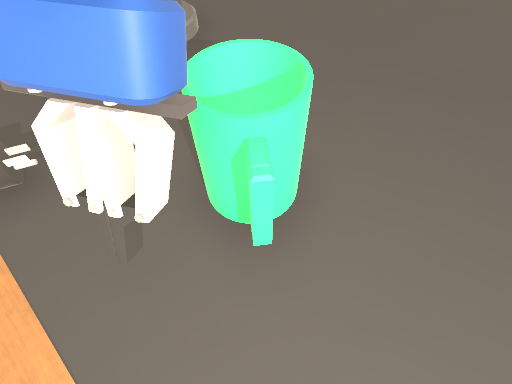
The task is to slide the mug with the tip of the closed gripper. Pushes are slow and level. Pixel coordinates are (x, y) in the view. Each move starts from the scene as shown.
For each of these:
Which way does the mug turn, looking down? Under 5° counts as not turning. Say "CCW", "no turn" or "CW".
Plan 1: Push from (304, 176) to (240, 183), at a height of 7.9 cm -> CW
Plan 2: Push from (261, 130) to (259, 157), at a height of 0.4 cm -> no turn
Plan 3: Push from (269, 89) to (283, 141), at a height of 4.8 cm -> CW
